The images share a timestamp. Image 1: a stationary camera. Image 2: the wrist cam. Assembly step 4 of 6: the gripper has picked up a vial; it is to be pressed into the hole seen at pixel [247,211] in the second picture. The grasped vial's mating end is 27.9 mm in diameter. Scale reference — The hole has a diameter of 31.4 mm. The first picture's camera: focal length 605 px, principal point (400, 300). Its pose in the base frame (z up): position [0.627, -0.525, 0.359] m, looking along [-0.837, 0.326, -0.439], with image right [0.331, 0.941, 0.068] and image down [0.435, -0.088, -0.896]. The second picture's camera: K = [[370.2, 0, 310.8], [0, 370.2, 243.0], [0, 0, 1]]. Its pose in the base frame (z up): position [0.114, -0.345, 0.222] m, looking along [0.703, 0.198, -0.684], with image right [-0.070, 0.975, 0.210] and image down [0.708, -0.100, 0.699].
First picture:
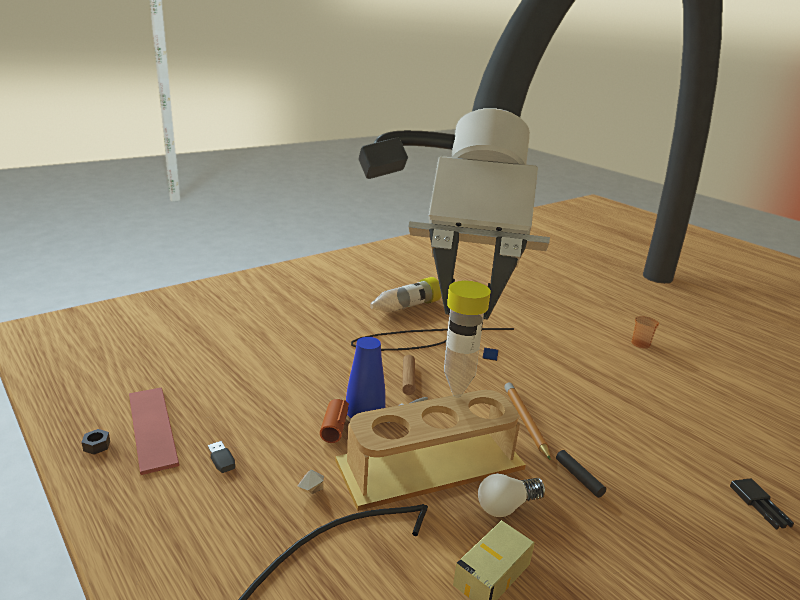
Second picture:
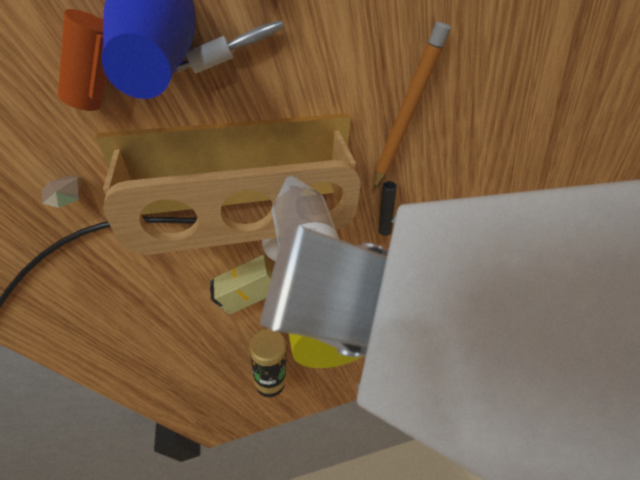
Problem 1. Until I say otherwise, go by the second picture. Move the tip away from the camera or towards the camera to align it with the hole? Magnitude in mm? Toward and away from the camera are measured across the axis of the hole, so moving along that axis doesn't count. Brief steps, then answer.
The second picture: tip at (291, 181), hole at (247, 211)
The first picture: tip at (457, 395), hole at (440, 416)
Let g be the gap along the axis, d the offset away from the second picture's camera, and s the offset to the right in the second picture
s ≈ 27.9 mm
In the second picture it looks -13.8 mm out along the axis: 0.64 g + 0.76 d - 0.07 s = -13.8
In the first picture it looks 20.3 mm out along the axis: 0.8 g - 0.48 d + 0.35 s = 20.3
Solving: g = 2.5 mm, d = -17.7 mm
So: Away, 17.7 mm
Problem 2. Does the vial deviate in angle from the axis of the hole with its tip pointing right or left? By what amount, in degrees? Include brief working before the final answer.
Tip at (291, 181)
30 mm back along its center line: (300, 215)
If it were straight, that would be at (301, 216)
The difference has a component of 0.5 px left
At about 1.99 px/mm, that's 0.5 / 1.99 = 0.3 mm
Its rear end leans asin(0.3 / 30) = 1° that way, so its tip points right
So: Right, 1°
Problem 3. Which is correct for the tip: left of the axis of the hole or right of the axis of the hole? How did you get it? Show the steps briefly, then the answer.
Tip at (291, 181), hole at (247, 211)
Gap along the axis ≈ 2.6 mm
Pushed straight in, it lands at (290, 178)
Its miss has a component of 48.6 px right
Scale that way ≈ 1.74 px/mm
Offset = 48.6 / 1.74 = 27.9 mm
So: Right
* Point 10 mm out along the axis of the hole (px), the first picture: (441, 407)
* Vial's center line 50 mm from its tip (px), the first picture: (462, 346)
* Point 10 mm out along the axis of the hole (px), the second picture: (249, 223)
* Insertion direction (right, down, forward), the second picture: [-0.21, -0.70, 0.68]
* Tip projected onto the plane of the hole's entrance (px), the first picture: (456, 397)
